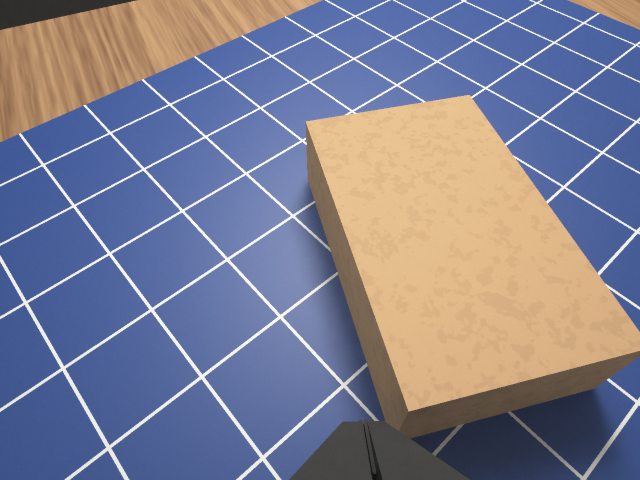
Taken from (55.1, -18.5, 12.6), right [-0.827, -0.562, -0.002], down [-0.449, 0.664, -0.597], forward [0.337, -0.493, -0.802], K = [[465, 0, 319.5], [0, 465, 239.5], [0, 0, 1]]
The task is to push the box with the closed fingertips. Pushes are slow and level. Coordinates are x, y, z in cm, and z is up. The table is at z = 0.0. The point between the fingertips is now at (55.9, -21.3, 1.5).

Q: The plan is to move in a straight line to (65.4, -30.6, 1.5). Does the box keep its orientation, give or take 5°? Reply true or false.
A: true
